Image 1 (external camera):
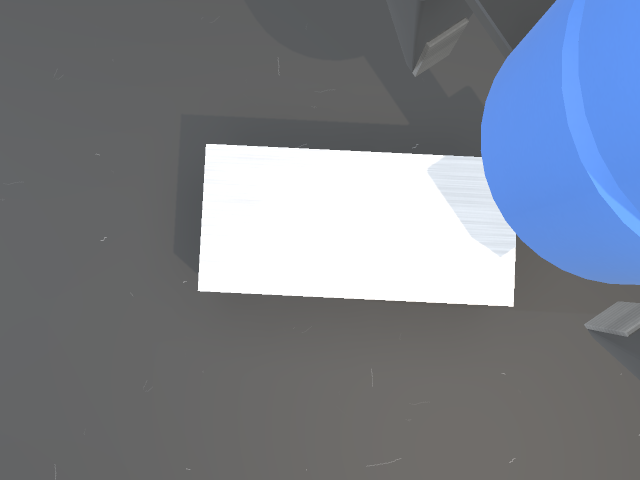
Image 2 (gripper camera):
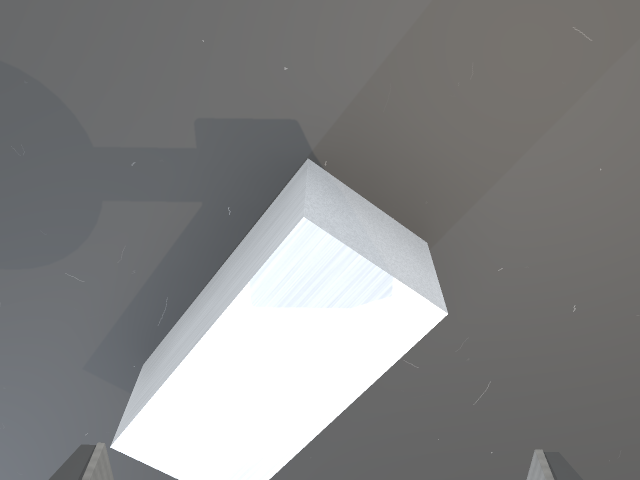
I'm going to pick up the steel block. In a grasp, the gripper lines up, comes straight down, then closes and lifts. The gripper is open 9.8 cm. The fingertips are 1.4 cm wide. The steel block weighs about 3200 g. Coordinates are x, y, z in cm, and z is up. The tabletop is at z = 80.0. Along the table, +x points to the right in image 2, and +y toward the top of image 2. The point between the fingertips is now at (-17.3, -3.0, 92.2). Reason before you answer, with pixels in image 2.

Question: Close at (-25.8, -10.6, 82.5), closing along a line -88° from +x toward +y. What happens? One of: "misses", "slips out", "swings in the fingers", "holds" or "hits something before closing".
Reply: Open fingertips: (105, 309) and (150, 474)
Their height above the table: 2.5 cm
Way in: clear.
The fingers overlap it by 2.5 cm from their tips.
They meet a corner or a slope.
That's too steep for friction to hold.
Answer: slips out
